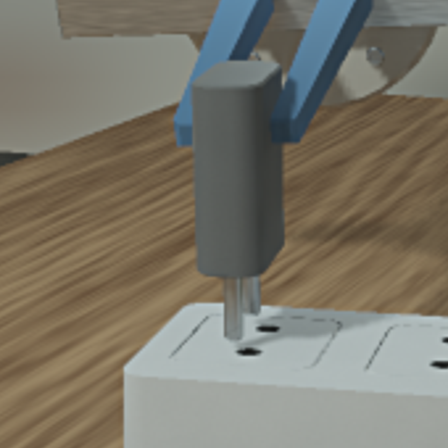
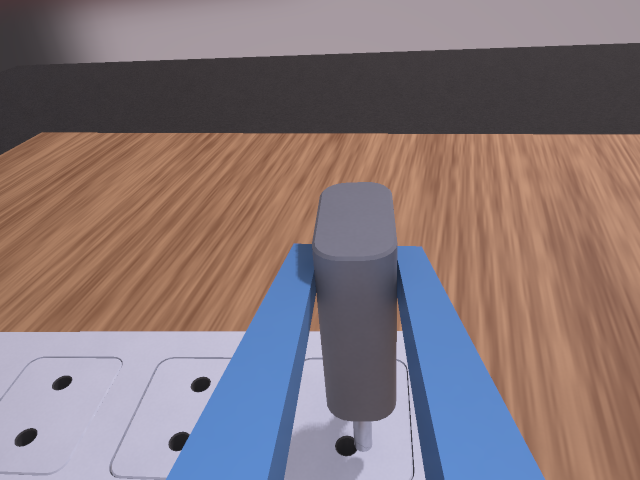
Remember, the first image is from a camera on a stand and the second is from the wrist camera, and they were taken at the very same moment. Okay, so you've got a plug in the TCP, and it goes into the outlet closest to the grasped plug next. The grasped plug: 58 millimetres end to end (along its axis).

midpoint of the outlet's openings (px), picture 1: (258, 340)
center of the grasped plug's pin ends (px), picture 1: (243, 325)
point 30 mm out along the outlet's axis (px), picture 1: (259, 211)
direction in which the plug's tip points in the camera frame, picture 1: [-0.01, 0.96, 0.28]
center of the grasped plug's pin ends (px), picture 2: (363, 413)
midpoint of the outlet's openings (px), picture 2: (348, 414)
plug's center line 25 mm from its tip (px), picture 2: (360, 340)
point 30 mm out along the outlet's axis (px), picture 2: (340, 330)
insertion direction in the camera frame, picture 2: [0.09, 0.84, 0.54]
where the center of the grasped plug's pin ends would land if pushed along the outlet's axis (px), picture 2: (363, 420)
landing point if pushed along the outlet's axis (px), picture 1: (243, 336)

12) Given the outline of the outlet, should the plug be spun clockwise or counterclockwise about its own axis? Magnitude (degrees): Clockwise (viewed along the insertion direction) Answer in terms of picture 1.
1.3° clockwise

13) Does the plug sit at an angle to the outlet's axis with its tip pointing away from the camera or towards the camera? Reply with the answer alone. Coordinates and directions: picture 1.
away

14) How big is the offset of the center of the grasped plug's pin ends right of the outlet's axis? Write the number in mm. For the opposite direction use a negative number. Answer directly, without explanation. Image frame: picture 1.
-3.6

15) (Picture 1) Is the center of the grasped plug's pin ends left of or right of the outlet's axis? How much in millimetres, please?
3.6 mm left

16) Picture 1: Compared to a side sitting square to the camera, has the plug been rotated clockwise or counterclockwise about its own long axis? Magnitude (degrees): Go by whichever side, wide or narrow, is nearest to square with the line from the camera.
12.4° clockwise

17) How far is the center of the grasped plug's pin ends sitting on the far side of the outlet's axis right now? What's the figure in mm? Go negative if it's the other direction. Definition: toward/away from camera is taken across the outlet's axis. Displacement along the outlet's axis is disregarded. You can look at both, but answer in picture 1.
+2.7

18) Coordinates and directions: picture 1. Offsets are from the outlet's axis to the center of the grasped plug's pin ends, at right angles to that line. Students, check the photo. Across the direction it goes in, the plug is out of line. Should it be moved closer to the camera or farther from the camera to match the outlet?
Closer

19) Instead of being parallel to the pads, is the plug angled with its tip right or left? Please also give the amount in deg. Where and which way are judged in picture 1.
3.2° left

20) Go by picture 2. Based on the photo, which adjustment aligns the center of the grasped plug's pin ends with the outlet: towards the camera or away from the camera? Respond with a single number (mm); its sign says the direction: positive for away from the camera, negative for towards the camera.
+2.2

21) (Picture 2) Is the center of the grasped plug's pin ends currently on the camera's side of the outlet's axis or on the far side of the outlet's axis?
camera's side
